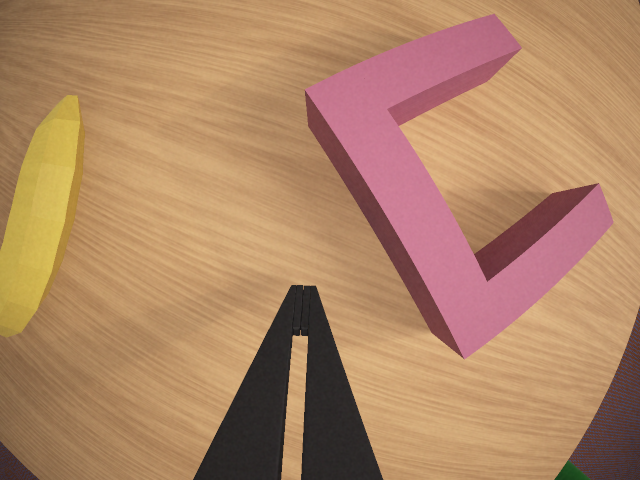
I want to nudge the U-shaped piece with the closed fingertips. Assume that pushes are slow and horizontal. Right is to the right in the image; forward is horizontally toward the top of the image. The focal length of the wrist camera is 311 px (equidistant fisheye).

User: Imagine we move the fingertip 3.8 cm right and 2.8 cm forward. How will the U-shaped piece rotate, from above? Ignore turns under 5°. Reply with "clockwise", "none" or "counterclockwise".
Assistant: none

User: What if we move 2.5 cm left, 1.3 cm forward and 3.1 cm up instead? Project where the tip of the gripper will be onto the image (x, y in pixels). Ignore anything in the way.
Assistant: (199, 255)
